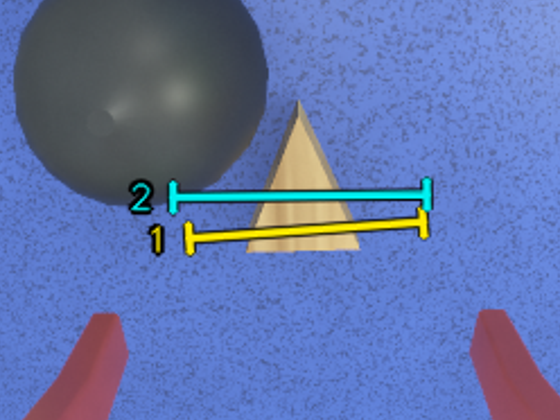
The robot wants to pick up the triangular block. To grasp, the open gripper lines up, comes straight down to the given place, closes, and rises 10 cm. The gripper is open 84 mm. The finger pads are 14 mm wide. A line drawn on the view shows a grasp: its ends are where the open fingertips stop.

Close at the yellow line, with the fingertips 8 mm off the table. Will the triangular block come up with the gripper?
Yes.
